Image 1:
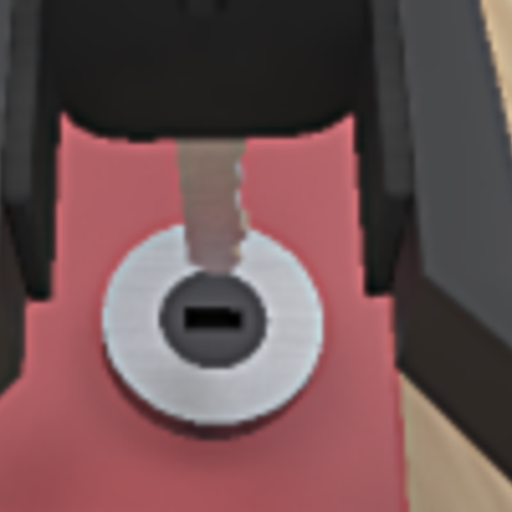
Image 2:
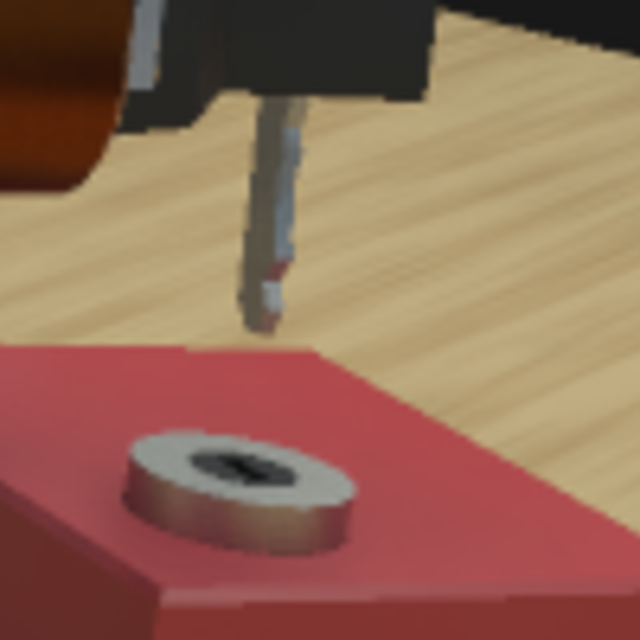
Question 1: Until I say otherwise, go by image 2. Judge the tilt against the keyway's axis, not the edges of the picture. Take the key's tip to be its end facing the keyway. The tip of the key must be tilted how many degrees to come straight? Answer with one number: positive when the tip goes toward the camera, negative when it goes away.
-6°
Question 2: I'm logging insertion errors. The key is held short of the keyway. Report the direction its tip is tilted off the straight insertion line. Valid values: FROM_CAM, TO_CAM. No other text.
TO_CAM
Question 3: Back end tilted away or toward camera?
away
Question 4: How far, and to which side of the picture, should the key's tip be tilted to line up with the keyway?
4° to the left
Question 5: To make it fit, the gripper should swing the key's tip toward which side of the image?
Left
